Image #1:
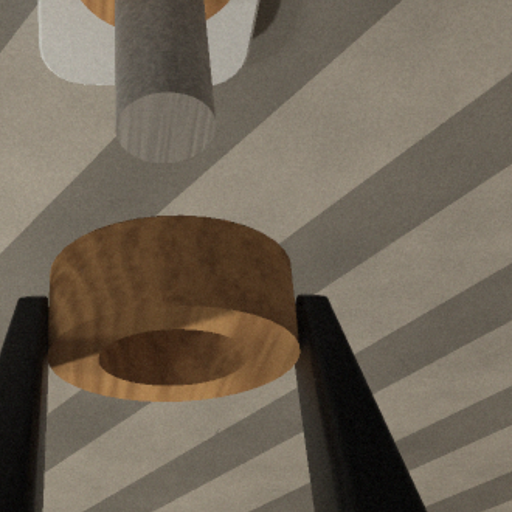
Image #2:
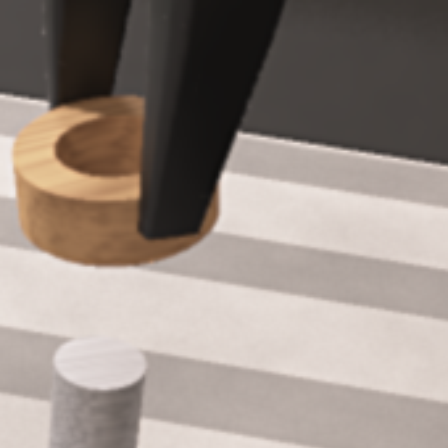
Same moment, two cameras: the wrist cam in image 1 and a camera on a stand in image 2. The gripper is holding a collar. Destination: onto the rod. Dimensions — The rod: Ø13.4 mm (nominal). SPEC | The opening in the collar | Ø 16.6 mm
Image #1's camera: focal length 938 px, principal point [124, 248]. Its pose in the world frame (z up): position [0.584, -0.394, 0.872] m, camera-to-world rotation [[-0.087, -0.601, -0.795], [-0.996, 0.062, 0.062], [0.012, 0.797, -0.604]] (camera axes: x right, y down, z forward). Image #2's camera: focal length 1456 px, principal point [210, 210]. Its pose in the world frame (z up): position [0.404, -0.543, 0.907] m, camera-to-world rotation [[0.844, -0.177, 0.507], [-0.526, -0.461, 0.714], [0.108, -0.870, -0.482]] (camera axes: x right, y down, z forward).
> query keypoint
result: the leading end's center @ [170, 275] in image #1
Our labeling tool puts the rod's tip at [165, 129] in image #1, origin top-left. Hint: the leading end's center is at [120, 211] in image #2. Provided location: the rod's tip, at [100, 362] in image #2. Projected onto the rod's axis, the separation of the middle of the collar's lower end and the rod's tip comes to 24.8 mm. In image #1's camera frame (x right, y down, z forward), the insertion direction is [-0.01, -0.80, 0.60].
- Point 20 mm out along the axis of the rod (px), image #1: [172, 249]
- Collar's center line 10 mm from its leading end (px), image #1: [172, 355]
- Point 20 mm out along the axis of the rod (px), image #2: [110, 244]
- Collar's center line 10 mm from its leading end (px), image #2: [115, 148]
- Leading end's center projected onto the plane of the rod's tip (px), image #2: [106, 358]
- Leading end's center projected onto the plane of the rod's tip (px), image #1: [162, 122]

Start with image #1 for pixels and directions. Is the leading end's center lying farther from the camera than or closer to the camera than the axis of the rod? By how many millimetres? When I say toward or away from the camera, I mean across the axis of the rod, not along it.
Closer, 1.3 mm

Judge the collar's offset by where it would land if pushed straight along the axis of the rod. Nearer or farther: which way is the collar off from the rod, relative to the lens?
Nearer

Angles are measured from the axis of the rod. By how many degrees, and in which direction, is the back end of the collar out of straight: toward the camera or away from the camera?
8.4°, away from the camera

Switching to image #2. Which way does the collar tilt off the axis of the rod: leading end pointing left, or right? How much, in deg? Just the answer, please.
Right, 7.6 degrees

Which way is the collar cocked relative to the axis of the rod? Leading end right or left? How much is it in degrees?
Right, 7.6 degrees

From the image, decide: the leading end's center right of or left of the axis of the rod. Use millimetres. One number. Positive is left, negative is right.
-0.9

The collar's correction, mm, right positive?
-0.9 mm
